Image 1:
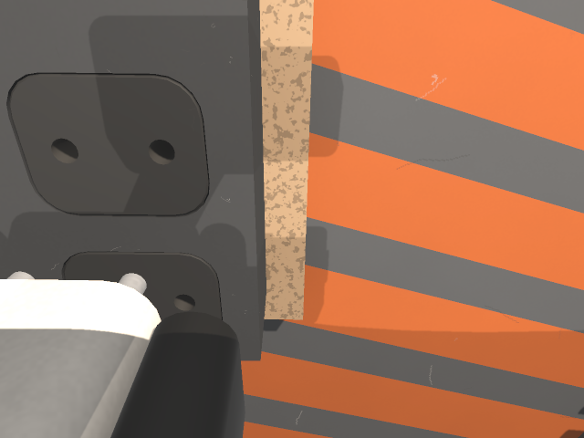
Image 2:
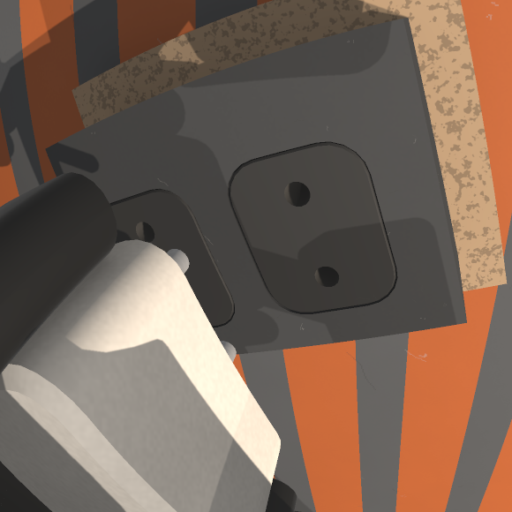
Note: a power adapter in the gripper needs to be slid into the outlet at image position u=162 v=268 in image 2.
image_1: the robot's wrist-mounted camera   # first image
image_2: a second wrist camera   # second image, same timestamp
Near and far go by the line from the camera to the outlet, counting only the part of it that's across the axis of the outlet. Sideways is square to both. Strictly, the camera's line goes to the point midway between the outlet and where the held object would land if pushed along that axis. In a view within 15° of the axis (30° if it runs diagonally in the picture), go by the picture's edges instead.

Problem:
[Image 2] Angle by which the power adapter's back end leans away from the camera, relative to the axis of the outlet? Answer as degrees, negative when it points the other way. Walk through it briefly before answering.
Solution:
If it were straight, the power adapter would be seen about 46° from end-on
It's seen about 44° from end-on
Its back end leans 46 - 44 = 2° closer to the camera, so its tip points farther from the camera
So: -2

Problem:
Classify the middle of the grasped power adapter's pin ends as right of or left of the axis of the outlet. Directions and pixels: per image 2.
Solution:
Right

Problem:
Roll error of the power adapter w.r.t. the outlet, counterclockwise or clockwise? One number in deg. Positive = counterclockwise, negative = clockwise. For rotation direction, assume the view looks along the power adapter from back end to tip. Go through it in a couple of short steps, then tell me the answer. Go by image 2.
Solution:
Across its tip, its midline runs from (173, 248) to (230, 356)
Matched to the outlet, that would run from (174, 247) to (230, 356)
So it's rolled about 1° counterclockwise
So: 1

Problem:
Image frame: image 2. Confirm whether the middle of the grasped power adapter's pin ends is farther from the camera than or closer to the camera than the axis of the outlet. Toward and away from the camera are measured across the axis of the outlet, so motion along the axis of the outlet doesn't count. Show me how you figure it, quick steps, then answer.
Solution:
Image 2: tip at (202, 306), outlet at (162, 268)
Image 1: tip at (80, 281), outlet at (145, 302)
Let g be the gap along the axis, d the offset away from image 2's camera, and s the offset to the right in image 2
s ≈ 10.9 mm
In image 2 it looks 0.3 mm out along the axis: 0.71 g + 0.7 d - 0.05 s = 0.3
In image 1 it looks -11.4 mm across the axis (right is positive): 0.87 d + 0.5 s = -11.4
Solving: g = 20.3 mm, d = -19.4 mm
So: Closer
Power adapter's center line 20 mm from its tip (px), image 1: (3, 374)
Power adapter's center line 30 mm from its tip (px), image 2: (125, 442)
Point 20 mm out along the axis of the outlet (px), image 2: (119, 322)
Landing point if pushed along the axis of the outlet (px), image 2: (240, 247)
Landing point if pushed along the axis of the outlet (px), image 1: (123, 222)
